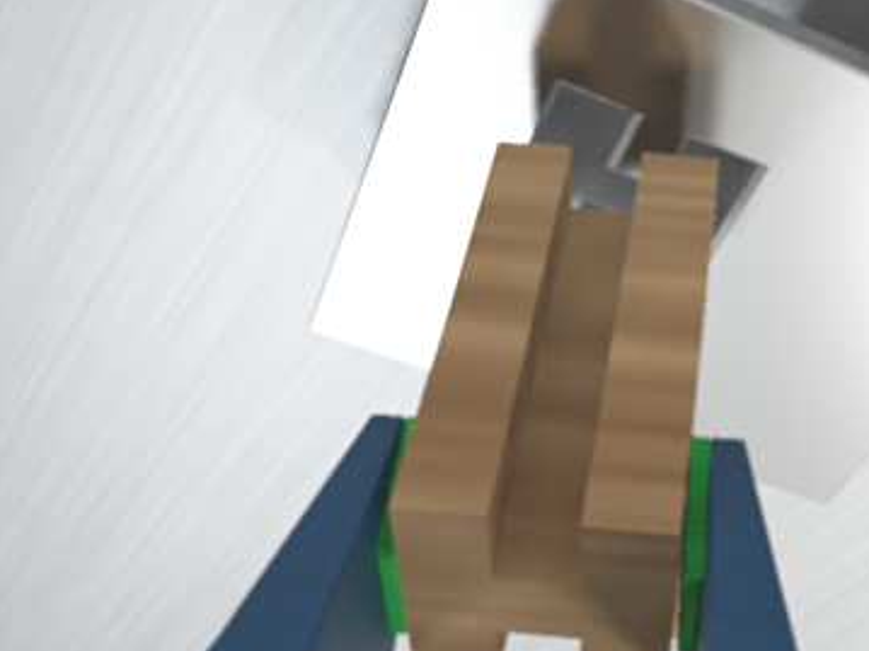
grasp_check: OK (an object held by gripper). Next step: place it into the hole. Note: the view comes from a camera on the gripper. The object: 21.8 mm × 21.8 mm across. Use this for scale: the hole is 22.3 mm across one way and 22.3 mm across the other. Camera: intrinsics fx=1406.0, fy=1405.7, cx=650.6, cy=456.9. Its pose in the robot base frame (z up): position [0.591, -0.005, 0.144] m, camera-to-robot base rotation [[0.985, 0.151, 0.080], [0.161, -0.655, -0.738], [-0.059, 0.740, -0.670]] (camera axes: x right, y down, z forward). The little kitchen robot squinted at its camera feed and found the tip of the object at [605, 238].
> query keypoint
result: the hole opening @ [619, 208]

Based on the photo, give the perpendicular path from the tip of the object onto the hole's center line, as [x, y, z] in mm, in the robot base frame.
[1.2, -2.1, 0.0]

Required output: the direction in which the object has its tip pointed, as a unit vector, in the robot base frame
[0.04, -0.01, -1.00]

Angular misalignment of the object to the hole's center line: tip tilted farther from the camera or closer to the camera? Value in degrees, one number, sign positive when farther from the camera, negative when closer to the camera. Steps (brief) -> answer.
If it were straight, the object would be seen about 39° from end-on
It's seen about 39° from end-on
Its rear end leans 39 - 39 = 0°
=> 0

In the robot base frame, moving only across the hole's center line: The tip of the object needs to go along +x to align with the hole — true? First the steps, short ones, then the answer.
Move right ≈ 1.1 mm, along [1.00, 0.04, 0.00]
Move farther from the camera ≈ 2.2 mm, along [0.04, -1.00, 0.00]
x: 1.1 × 1.0 + 2.2 × 0.04 = 1.2 mm
=> yes

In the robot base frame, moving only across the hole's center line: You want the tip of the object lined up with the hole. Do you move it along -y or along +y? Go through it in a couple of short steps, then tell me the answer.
Move right ≈ 1.1 mm, along [1.00, 0.04, 0.00]
Move farther from the camera ≈ 2.2 mm, along [0.04, -1.00, 0.00]
y: 1.1 × 0.04 + 2.2 × -1.0 = -2.2 mm
=> -y

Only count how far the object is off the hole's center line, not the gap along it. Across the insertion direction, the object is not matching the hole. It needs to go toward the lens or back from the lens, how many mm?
Back from the lens, 2.2 mm.

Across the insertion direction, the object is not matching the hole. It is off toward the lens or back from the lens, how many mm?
Toward the lens, 2.2 mm.

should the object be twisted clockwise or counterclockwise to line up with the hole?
clockwise

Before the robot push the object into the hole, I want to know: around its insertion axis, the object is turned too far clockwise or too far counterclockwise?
Too far counterclockwise

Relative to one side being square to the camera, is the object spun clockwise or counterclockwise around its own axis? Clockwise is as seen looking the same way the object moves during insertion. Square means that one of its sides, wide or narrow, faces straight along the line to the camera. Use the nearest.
counterclockwise

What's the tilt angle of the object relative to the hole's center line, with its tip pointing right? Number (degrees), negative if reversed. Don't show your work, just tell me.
2

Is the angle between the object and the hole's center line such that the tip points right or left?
right

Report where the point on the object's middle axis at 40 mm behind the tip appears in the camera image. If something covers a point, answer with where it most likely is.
[550, 536]

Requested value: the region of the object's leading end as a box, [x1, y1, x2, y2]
[497, 141, 718, 325]

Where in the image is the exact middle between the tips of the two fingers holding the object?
[559, 467]

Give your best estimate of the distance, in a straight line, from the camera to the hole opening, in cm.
15.4 cm

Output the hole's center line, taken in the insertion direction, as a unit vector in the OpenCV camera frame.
[0.06, -0.74, 0.67]

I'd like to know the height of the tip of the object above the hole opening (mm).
8.0 mm

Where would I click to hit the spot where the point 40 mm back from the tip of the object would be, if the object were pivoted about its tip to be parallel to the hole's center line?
[566, 541]

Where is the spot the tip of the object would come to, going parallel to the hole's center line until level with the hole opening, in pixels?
[611, 190]
